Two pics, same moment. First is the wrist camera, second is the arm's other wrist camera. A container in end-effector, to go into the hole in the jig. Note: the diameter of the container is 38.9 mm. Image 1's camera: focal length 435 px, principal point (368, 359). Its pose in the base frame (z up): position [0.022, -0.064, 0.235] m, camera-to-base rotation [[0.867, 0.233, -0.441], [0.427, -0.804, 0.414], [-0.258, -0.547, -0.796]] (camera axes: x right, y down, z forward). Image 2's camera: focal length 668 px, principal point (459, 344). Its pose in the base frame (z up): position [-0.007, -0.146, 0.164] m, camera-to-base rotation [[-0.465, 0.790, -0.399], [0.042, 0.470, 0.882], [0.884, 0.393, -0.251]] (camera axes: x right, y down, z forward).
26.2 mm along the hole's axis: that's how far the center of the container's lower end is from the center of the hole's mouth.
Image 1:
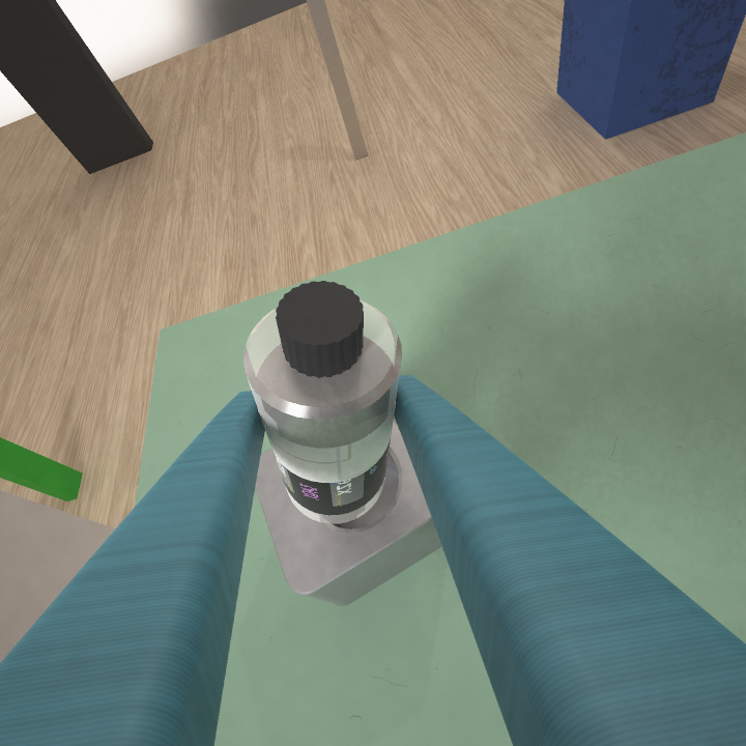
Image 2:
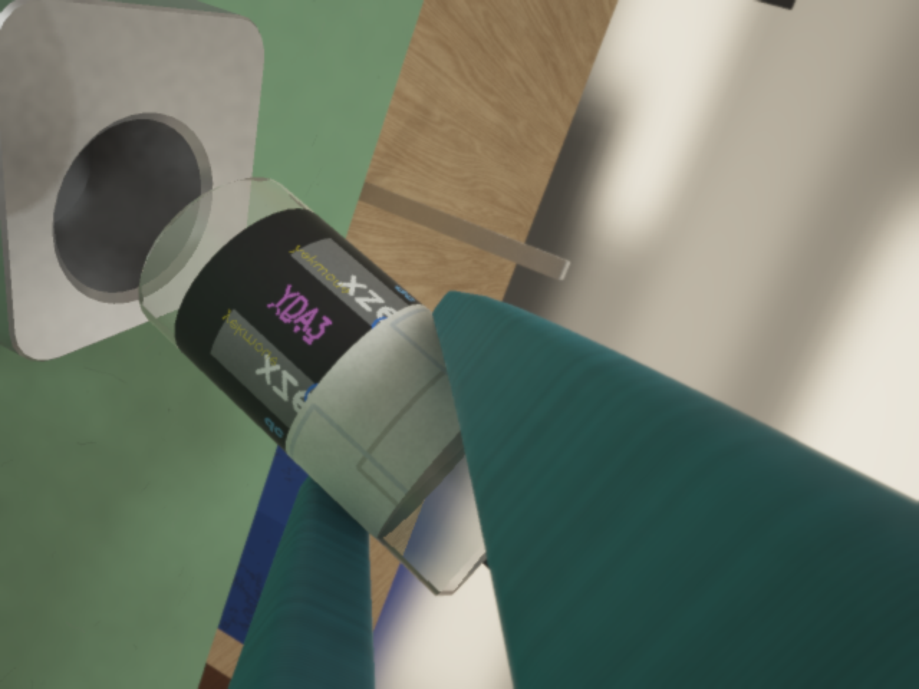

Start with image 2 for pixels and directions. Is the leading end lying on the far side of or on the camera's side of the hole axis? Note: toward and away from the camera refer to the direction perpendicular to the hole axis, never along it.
camera's side
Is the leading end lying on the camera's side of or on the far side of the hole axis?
camera's side
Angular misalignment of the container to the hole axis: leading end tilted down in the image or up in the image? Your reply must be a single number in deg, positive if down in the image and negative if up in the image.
-16
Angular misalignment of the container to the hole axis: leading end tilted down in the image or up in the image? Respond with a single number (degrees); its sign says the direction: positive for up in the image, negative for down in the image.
16
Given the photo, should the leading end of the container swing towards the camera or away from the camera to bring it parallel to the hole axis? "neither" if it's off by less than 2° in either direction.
away
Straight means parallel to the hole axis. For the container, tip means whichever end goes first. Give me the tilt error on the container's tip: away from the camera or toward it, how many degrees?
Toward the camera, 3°
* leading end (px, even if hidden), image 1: (335, 474)
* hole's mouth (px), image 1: (353, 480)
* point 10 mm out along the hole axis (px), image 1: (346, 473)
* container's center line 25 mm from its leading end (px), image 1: (332, 447)
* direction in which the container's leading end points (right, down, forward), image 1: [-0.02, 0.60, 0.80]
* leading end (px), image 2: (215, 250)
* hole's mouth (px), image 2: (142, 212)
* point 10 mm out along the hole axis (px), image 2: (176, 227)
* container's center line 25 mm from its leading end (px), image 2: (298, 325)
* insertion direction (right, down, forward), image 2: [-0.88, -0.39, 0.25]
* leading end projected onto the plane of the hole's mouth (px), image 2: (120, 207)
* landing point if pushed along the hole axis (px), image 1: (354, 494)
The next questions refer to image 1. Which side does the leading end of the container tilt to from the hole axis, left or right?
left
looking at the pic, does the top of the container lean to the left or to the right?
right
